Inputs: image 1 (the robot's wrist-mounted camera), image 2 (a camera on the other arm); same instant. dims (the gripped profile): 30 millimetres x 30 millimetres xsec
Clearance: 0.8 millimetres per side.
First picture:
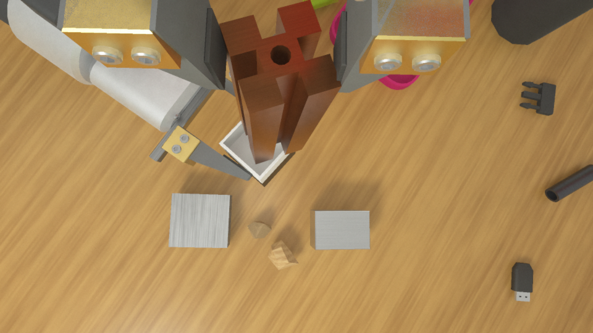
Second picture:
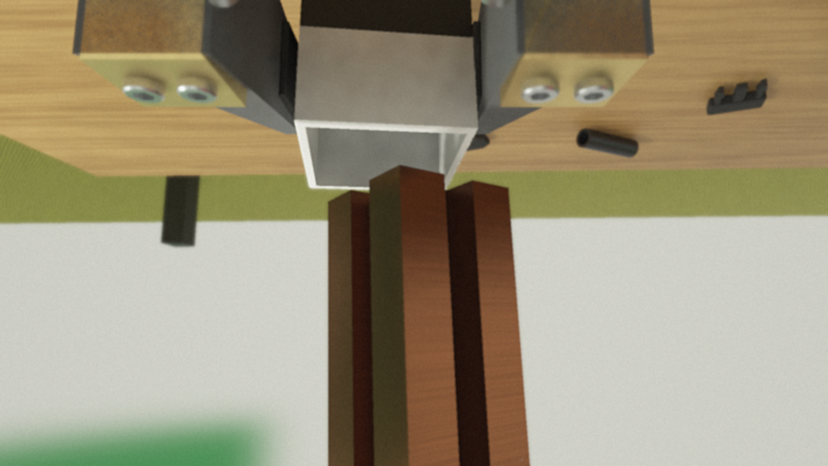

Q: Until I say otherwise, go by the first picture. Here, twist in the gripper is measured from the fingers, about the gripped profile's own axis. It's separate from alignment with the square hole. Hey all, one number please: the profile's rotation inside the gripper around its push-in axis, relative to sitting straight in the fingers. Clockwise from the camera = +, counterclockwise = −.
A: -20°

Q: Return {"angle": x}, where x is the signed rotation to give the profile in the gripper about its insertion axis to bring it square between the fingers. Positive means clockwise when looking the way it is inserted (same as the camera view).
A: {"angle": 20}

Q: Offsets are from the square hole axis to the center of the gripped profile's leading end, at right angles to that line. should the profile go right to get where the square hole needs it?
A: no

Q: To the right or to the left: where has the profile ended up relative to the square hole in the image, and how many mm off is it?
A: To the right, 8 mm

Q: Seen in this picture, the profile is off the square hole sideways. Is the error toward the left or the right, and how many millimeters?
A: Toward the right, 8 mm

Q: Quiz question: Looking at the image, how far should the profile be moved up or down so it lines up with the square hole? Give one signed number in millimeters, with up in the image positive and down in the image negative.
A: -3 mm

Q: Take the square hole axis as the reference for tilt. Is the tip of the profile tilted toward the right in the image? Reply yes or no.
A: no

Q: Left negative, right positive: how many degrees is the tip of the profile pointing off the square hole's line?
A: -4°

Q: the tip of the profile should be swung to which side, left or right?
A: right

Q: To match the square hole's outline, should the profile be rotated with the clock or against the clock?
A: against

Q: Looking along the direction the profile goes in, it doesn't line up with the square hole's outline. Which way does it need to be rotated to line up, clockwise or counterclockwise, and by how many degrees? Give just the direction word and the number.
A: counterclockwise 29
